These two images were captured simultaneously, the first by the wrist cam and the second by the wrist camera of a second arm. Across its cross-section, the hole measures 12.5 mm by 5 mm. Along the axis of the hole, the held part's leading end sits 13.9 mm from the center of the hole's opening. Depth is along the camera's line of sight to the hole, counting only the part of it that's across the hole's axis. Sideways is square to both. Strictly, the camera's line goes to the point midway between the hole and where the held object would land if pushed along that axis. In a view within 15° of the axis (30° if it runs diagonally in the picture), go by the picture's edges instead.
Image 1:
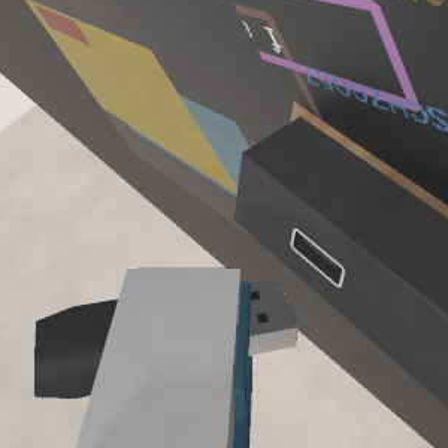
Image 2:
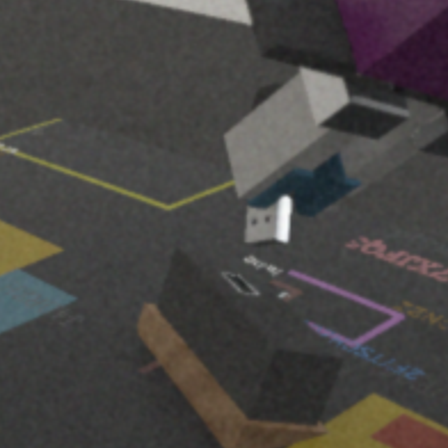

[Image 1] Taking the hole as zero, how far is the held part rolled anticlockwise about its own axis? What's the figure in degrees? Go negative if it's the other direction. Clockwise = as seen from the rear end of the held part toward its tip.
10

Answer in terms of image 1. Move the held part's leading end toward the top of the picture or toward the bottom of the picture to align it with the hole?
Up

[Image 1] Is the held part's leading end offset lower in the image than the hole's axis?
Yes

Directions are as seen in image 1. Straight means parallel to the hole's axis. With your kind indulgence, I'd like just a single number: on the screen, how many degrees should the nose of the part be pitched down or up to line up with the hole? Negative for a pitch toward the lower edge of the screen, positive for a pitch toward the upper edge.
+28°

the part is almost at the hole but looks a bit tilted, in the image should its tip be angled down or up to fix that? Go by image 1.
its tip should be angled up.

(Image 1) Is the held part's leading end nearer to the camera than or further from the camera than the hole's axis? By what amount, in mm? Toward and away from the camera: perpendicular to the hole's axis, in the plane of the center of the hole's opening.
Nearer, 2.3 mm

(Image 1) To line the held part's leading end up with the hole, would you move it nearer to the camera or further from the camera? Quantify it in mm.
Further, 2.3 mm

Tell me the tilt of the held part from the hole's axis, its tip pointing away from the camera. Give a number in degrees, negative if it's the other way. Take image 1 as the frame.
-11

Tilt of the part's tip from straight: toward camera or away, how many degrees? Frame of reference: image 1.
Toward, 11°

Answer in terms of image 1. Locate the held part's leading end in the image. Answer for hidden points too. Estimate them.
(287,311)

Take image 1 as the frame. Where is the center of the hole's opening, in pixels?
(316,257)

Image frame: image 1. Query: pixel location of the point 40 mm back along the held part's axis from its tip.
(57,353)

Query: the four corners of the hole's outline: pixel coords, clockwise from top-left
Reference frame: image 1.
(295,230), (342,268), (338,285), (292,246)

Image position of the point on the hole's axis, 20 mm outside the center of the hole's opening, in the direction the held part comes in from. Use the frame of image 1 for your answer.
(247,318)

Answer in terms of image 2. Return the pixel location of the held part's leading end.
(265,243)

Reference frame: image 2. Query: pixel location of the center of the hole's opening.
(240,283)

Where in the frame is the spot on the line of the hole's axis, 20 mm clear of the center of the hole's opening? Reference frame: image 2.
(263,215)

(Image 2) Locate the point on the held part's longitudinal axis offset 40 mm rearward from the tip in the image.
(275,101)

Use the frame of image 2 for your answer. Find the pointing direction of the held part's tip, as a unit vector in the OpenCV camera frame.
[-0.11, 0.99, -0.13]

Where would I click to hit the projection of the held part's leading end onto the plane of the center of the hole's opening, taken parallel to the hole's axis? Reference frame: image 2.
(249,290)

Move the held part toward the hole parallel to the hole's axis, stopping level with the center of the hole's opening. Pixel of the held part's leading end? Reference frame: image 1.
(333,268)

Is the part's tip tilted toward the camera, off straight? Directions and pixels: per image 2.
Yes.
